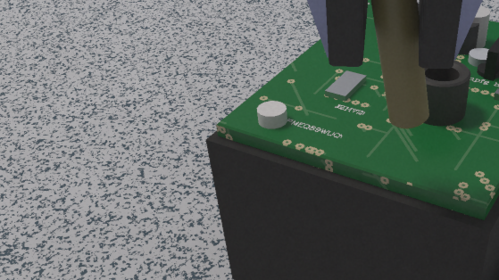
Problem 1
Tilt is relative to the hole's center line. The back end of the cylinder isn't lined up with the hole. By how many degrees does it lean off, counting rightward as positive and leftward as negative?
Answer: -10°

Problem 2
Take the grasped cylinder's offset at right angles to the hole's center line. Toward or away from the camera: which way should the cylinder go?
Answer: Away from the camera

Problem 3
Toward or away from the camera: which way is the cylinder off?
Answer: Toward the camera

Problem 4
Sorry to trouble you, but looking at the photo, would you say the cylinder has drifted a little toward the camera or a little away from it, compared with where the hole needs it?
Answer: toward

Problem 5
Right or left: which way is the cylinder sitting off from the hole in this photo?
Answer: left
